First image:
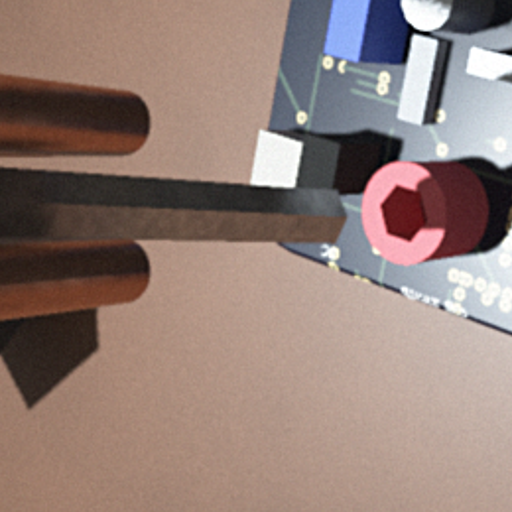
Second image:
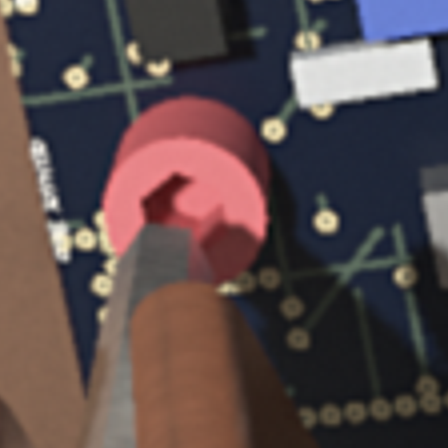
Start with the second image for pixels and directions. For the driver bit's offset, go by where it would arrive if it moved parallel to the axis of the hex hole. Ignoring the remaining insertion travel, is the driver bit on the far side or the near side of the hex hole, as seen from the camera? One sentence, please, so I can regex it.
It is on the near side.

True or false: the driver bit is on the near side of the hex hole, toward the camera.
True

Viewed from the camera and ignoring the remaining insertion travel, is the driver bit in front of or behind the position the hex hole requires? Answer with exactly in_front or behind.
in_front

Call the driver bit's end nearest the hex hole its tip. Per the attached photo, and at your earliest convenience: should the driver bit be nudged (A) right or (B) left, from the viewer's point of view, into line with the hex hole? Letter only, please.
A

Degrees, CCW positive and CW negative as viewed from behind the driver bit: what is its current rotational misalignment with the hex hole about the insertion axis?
15°

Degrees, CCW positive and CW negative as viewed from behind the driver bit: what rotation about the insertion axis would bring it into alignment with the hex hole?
-15°

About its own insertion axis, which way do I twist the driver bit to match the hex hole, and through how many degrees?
Clockwise, through 15 degrees.

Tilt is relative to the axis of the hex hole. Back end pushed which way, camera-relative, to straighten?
Away from the camera.
